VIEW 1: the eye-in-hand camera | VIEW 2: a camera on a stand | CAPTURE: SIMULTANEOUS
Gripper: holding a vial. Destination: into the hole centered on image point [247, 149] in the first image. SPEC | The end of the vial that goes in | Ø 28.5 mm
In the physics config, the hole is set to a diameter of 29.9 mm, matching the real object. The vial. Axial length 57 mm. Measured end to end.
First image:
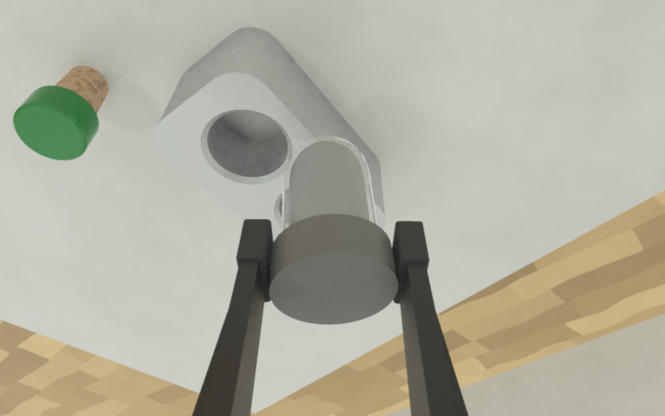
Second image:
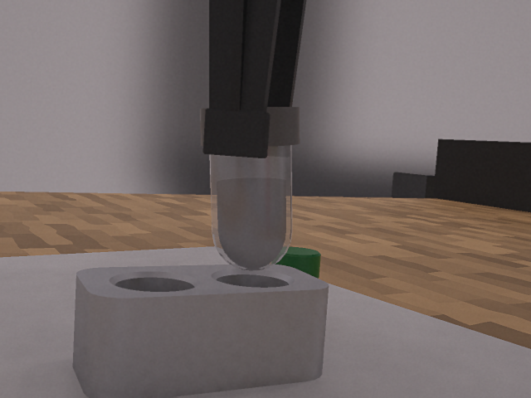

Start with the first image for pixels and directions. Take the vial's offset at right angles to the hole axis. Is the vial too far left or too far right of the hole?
right
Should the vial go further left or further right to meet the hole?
left
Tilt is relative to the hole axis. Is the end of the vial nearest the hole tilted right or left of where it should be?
left
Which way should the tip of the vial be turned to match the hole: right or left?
Right
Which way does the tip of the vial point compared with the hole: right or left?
Left
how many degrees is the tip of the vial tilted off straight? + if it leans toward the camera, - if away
+3°
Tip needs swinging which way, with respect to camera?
Away from the camera.
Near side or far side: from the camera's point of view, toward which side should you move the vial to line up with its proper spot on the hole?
Far side
